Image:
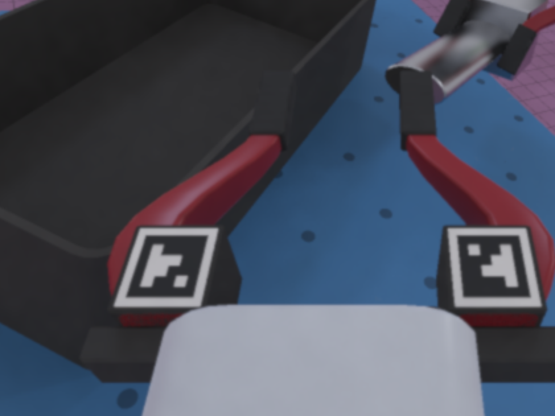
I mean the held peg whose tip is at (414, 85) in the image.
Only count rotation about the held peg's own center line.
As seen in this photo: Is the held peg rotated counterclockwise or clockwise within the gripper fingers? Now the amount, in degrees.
Counterclockwise, 9 deg
